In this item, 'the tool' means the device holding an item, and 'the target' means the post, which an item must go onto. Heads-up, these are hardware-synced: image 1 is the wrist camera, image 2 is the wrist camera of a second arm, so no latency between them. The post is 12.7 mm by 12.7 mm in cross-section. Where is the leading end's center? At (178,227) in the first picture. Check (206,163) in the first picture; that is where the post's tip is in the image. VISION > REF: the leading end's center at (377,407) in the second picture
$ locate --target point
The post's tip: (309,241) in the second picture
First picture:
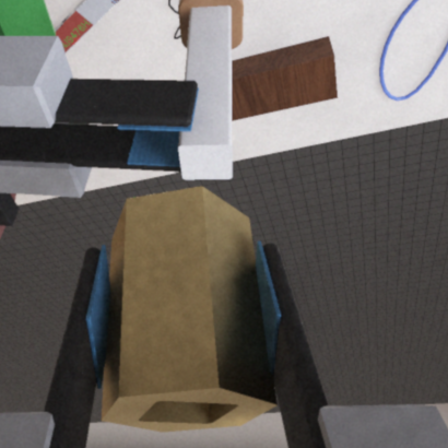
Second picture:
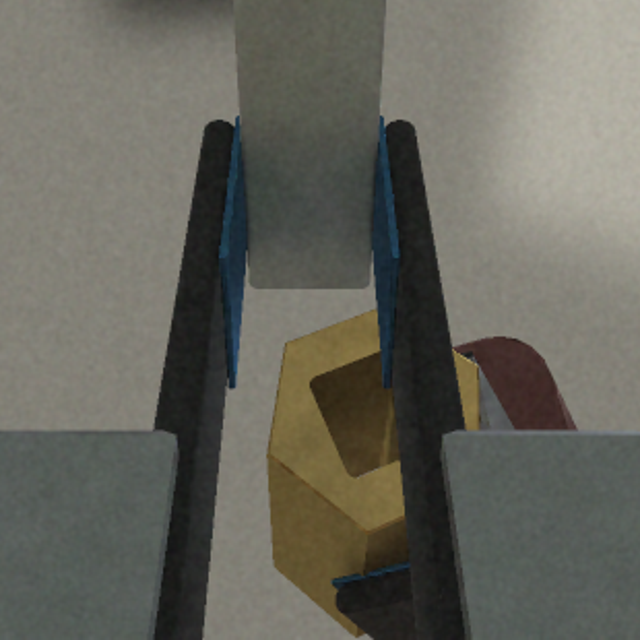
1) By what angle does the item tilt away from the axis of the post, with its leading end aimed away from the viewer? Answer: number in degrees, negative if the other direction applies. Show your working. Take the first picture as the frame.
Leading end at (178,227)
30 mm back along its center line: (185,378)
If it were straight, that would be at (167,378)
The difference has a component of 0.4 px toward the viewer
At about 1.78 px/mm, that's 0.4 / 1.78 = 0.2 mm
Its tail end leans asin(0.2 / 30) = 0° that way
Answer: 0
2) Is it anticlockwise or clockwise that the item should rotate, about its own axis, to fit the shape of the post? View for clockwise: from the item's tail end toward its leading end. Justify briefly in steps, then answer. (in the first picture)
Across its leading end, its midline runs from (118,218) to (235,235)
Matched to the post, that would run from (118,232) to (239,222)
So it's rolled about 23° clockwise
Answer: Anticlockwise
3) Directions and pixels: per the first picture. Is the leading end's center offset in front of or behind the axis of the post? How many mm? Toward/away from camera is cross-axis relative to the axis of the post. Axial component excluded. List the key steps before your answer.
The first picture: leading end at (178,227), post at (206,163)
The second picture: leading end at (377,407), post at (309,241)
Let g be the gap along the axis, d the offset away from the first picture's camera, and s the offset to the right in the first picture
s ≈ -5.3 mm
In the first picture it looks 13.2 mm out along the axis: 0.75 g + 0.66 d + 0.02 s = 13.2
In the second picture it looks 8.2 mm across the axis (right is positive): -0.99 d - 0.1 s = 8.2
Solving: g = 24.6 mm, d = -7.7 mm
Answer: In front, 7.7 mm
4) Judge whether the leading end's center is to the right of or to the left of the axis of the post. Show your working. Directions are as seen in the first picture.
Leading end at (178,227), post at (206,163)
Gap along the axis ≈ 24.4 mm
Pushed straight on, it lands at (185,140)
Its miss has a component of 22.0 px to the left
Scale that way ≈ 4.16 px/mm
Offset = 22.0 / 4.16 = 5.3 mm
Answer: Left
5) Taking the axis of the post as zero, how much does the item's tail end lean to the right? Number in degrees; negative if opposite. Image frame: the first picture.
6
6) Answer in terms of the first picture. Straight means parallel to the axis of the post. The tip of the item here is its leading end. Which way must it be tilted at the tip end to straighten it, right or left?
right
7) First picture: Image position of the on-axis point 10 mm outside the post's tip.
(204,195)
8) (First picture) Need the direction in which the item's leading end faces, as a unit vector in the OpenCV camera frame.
[-0.03, -0.80, 0.61]
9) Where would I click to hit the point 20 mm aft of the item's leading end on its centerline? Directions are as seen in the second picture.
(369,479)
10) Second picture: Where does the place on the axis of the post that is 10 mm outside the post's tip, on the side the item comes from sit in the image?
(309,300)
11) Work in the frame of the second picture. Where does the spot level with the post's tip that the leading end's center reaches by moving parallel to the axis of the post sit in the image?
(387,274)
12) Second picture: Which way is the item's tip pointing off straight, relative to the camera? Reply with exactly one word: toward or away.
toward
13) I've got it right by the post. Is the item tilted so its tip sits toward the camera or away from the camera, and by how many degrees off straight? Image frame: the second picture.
Tip toward the camera, 6°
